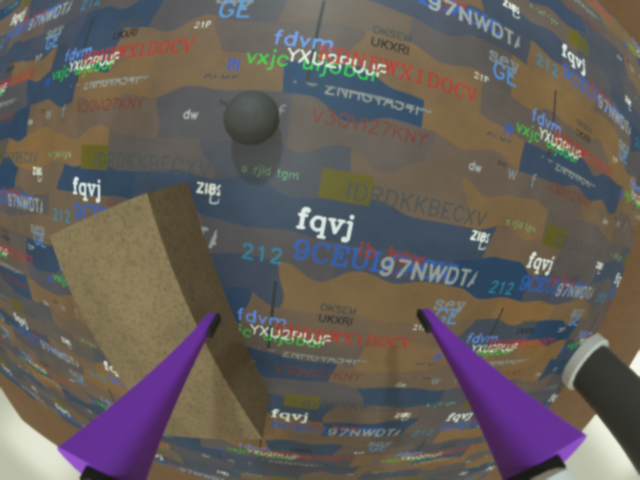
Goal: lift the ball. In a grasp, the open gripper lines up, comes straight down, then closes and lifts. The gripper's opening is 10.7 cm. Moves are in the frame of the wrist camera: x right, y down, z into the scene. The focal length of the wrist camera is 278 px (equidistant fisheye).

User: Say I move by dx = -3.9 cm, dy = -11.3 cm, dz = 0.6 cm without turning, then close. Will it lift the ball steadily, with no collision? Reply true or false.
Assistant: true
